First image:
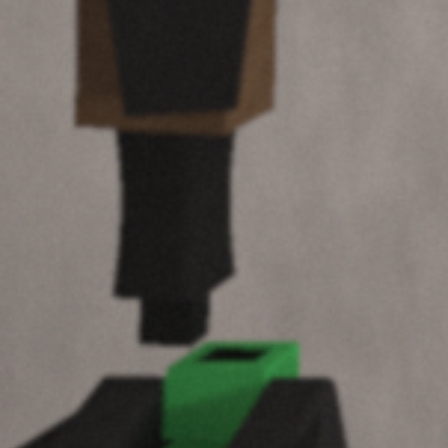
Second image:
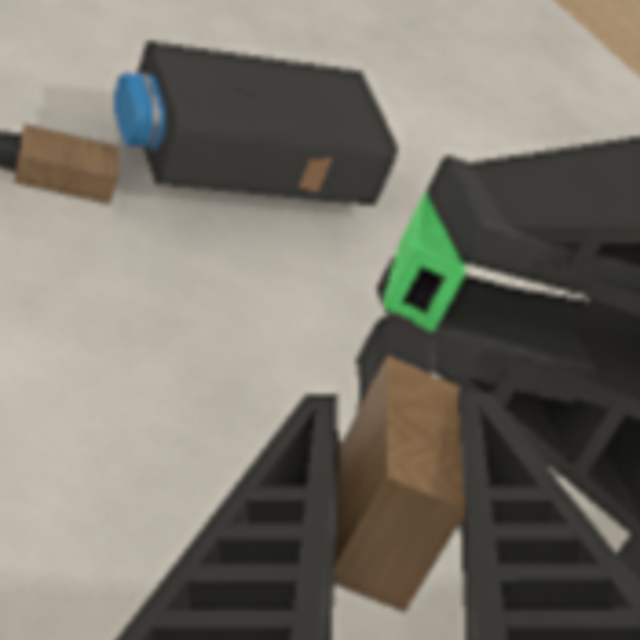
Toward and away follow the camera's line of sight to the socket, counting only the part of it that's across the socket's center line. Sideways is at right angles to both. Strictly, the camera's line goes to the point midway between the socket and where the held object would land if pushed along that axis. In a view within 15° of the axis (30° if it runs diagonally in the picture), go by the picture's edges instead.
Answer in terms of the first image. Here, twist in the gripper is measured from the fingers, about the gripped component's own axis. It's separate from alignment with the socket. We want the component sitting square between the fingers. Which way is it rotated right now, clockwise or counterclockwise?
Right now it's rotated clockwise, by 26.4°.
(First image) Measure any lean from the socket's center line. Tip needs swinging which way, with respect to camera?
Toward the camera.
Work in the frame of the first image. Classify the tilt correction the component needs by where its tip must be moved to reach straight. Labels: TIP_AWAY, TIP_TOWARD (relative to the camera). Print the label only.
TIP_TOWARD
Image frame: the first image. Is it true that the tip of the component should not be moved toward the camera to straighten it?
No
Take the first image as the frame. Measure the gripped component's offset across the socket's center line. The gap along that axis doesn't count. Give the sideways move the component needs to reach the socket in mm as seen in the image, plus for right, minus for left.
+5.7 mm
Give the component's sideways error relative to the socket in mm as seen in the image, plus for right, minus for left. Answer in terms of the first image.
-5.7 mm
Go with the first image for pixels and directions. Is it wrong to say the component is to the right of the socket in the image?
Yes
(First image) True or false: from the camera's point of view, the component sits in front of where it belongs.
False
